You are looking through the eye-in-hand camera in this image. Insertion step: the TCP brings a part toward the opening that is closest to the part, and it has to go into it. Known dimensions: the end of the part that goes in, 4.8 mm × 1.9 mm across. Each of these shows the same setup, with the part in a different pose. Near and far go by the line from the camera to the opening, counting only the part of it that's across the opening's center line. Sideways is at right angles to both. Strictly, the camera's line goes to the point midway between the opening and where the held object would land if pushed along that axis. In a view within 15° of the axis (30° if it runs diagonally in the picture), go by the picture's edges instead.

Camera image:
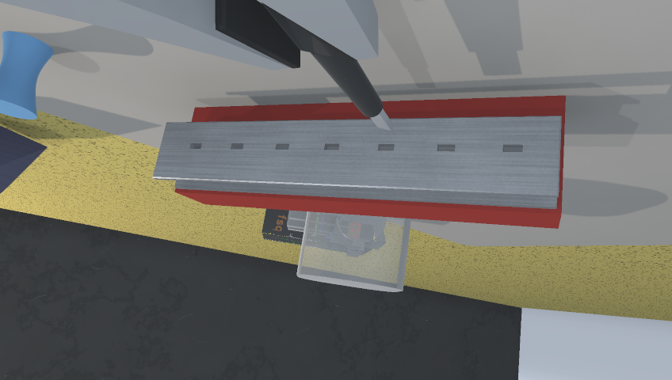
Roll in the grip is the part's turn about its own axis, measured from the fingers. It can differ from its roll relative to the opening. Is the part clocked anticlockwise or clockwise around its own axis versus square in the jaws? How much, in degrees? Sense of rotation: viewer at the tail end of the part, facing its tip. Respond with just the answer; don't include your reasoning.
19.6° clockwise
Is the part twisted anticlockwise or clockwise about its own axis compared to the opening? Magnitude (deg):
16.6° clockwise
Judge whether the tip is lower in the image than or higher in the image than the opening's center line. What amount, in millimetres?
5 mm higher
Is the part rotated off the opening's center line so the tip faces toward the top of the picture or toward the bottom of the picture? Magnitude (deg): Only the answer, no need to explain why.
1.9° down
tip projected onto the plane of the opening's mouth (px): (388, 130)

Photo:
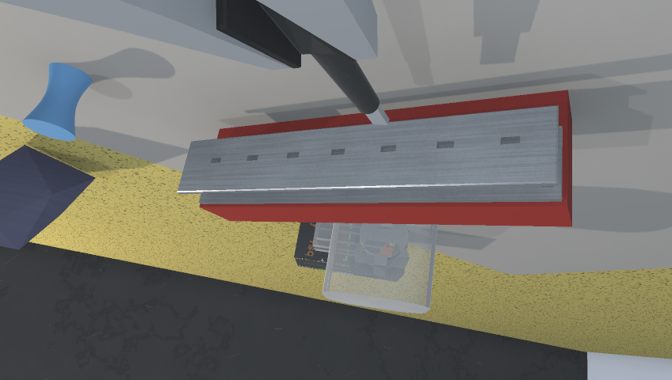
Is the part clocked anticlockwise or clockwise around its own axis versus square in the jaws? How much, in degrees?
6.9° clockwise
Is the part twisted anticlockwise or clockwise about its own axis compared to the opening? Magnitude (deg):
5.3° clockwise
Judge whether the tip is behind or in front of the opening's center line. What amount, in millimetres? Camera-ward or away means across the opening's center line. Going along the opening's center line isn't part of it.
4 mm behind
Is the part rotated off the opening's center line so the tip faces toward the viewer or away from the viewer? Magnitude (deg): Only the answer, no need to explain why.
8.1° away
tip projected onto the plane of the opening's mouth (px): (390, 132)

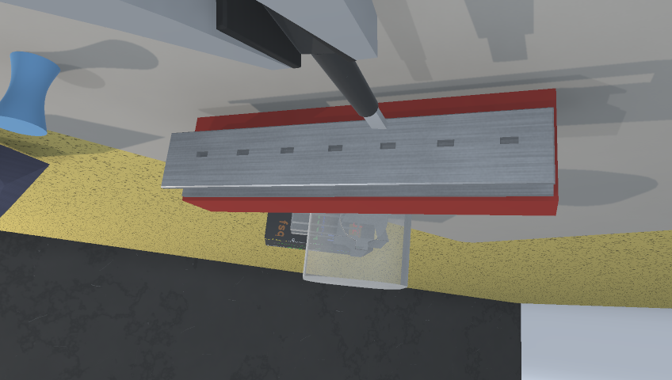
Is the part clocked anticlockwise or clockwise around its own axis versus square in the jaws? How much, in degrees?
5.6° clockwise
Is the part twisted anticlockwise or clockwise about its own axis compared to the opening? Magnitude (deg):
5.6° clockwise
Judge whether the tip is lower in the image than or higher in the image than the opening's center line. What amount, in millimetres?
3 mm higher
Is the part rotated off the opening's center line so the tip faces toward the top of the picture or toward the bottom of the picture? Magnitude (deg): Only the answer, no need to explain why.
1.7° down
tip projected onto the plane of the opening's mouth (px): (387, 136)

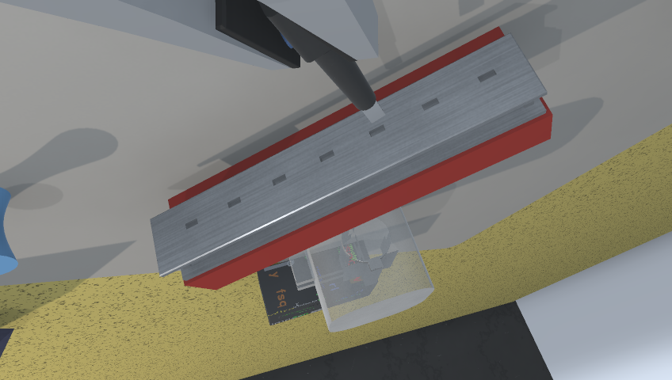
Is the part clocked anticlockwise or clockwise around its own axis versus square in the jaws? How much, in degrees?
30.9° anticlockwise
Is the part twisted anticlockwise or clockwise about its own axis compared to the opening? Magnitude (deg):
5.5° anticlockwise
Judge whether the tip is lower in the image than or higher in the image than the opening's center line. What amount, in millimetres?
2 mm higher
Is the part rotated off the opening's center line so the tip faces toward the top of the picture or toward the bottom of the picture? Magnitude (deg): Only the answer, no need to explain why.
2.5° up
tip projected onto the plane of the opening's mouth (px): (381, 123)

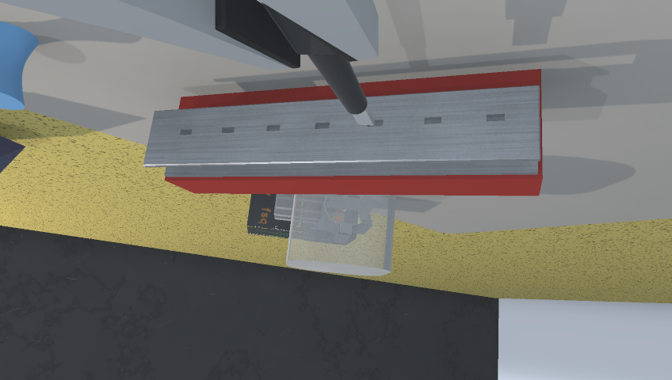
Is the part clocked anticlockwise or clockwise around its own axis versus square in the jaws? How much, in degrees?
5.0° clockwise
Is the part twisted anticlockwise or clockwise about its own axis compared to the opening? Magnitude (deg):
5.0° clockwise
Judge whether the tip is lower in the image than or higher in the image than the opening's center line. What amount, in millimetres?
2 mm lower
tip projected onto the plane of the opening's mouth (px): (371, 129)

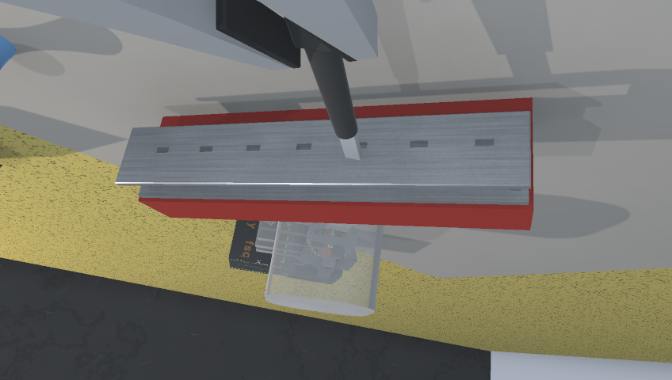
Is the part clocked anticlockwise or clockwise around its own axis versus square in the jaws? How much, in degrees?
10.0° clockwise
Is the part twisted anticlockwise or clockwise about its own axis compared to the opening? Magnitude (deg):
11.1° clockwise
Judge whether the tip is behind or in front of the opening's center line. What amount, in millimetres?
3 mm in front
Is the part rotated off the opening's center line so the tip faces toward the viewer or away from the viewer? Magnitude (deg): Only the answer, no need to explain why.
5.0° toward
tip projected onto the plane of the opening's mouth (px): (354, 157)

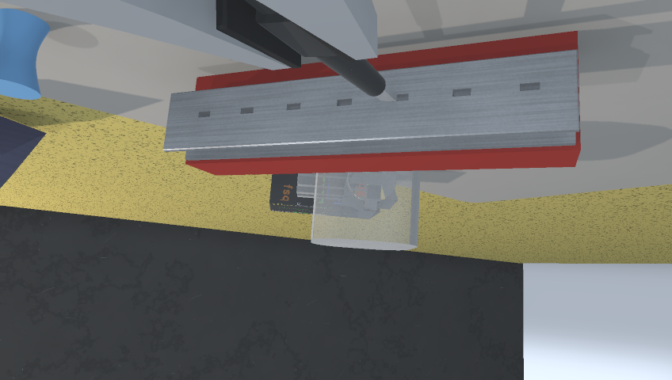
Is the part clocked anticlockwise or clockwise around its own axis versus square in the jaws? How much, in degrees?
6.1° clockwise
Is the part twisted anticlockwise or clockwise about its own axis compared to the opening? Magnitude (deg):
6.2° clockwise
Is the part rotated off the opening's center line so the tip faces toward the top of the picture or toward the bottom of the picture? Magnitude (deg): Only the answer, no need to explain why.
5.3° up
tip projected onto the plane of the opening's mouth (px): (389, 98)
